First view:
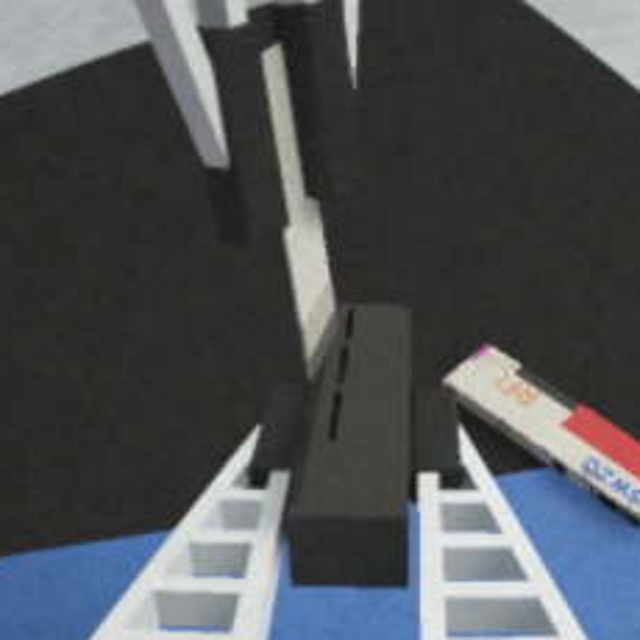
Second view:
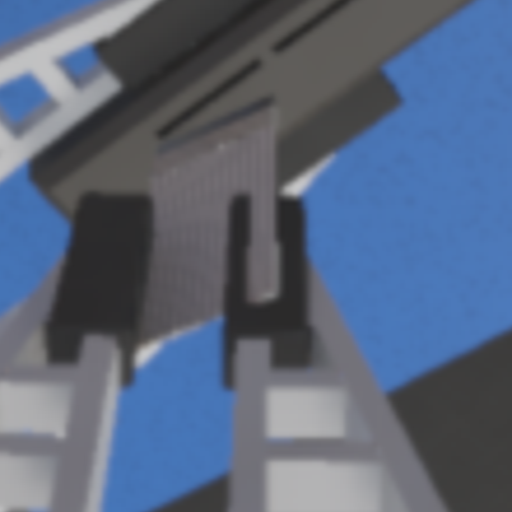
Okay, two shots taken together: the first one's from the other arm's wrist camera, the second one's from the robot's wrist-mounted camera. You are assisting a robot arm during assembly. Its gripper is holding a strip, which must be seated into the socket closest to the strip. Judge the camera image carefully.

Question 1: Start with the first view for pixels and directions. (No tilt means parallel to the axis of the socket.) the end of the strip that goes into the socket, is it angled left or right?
right

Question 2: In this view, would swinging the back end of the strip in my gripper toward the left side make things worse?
Yes

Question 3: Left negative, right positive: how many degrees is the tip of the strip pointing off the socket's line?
7°

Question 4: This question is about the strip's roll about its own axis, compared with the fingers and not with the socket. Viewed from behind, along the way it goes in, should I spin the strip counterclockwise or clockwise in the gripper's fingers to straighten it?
clockwise

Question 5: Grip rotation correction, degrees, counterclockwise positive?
-27°

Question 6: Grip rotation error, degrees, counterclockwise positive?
+27°

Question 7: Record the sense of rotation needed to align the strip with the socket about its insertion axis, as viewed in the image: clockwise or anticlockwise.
anticlockwise

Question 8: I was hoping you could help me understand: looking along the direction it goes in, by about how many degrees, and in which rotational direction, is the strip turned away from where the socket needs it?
10° clockwise

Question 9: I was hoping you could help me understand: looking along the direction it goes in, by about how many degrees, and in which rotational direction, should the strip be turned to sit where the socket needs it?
10° counterclockwise

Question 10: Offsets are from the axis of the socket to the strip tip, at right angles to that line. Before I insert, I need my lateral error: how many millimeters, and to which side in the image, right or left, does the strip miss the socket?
2 mm, left

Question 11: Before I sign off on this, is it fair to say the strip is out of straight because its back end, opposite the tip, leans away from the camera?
No
